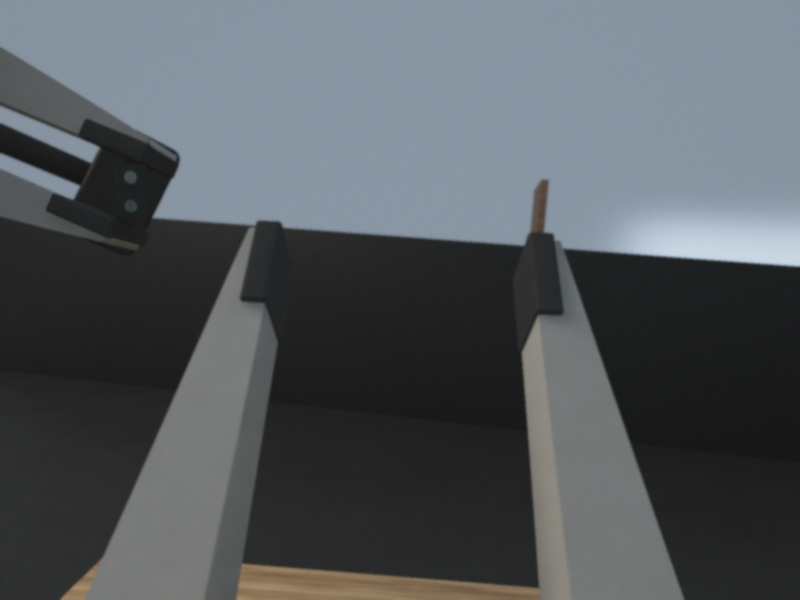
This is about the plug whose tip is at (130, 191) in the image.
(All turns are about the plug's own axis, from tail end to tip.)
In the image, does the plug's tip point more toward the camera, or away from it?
Toward

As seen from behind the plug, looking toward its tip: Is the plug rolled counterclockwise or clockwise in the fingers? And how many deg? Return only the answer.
Clockwise, 22°

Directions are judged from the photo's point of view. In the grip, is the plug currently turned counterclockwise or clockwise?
Counterclockwise
